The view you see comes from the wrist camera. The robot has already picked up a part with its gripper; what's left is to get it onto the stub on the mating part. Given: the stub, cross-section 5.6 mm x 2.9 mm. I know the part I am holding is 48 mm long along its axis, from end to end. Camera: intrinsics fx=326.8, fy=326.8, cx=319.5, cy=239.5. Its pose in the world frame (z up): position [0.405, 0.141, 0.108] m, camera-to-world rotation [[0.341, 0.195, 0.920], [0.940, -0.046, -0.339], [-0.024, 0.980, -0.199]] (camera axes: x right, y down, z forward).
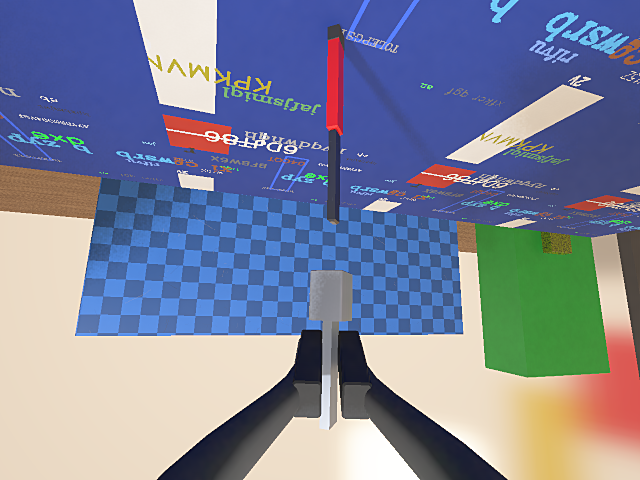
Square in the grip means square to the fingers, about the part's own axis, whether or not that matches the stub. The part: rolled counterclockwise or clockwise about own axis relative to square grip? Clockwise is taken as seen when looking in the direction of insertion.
Counterclockwise

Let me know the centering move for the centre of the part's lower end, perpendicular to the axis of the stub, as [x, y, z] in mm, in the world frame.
[-0.1, 0.1, 0.0]

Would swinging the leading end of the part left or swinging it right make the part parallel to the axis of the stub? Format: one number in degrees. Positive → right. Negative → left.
-0.6

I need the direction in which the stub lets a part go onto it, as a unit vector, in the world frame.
[0.00, 0.00, -1.00]

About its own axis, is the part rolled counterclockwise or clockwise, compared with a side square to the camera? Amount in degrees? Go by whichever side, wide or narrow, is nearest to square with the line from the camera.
18.0° counterclockwise

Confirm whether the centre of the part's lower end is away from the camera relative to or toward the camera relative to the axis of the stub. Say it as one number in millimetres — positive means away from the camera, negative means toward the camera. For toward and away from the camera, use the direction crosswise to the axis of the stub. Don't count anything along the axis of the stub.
0.1
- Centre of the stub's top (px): (333, 223)
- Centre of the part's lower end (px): (332, 272)
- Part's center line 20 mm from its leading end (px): (330, 332)
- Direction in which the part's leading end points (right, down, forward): [0.03, -0.98, 0.20]
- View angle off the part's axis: 83.8°
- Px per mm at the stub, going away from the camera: 0.7

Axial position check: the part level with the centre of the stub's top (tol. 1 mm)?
No
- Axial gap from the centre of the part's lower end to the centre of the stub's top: 17.3 mm
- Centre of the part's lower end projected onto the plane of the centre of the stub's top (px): (333, 223)
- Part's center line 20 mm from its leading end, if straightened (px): (331, 332)
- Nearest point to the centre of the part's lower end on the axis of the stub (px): (332, 272)
